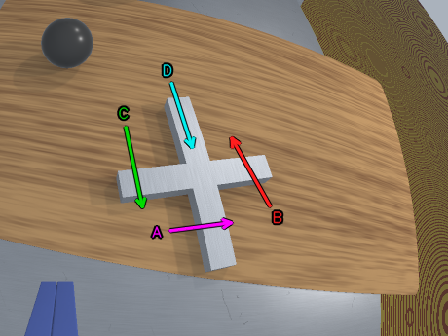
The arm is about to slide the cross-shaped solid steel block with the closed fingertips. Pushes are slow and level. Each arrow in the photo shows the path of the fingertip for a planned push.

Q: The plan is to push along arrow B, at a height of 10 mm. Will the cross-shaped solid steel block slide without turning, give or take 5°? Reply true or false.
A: false
